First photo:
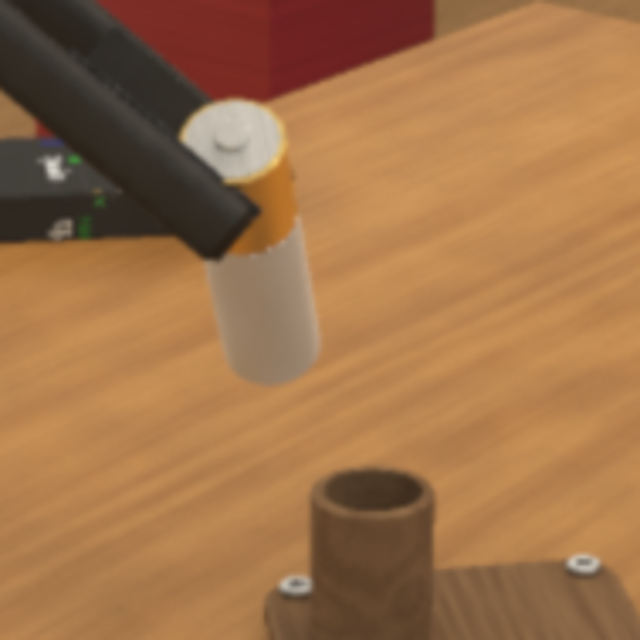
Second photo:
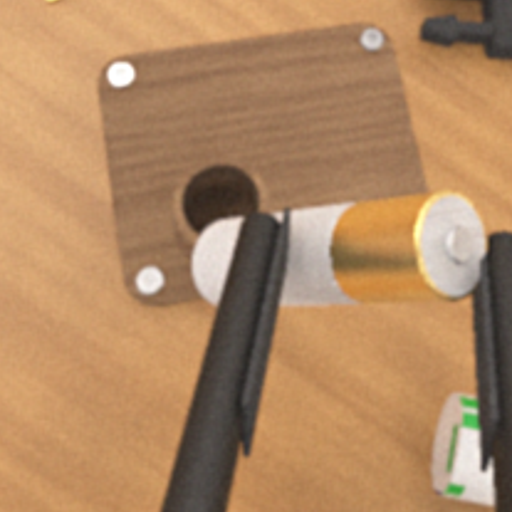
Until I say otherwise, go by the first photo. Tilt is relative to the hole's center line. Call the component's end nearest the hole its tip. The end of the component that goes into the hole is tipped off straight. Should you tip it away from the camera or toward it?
toward
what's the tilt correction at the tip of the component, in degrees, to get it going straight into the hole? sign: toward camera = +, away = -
+34°
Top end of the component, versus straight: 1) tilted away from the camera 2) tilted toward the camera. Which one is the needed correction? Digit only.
1
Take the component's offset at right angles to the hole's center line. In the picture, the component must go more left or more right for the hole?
More right
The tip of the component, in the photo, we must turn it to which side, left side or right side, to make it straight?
left
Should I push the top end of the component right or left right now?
Right
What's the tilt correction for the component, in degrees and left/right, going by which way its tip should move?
5° left
